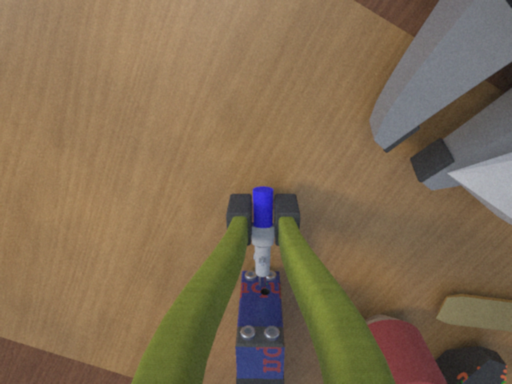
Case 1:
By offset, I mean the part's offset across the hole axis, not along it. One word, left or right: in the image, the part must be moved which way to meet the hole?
right
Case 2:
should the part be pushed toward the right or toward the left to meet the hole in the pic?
toward the right
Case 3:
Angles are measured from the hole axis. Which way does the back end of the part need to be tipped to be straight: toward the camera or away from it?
The back end needs to be tipped toward the camera.
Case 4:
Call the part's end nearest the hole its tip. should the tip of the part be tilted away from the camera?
yes
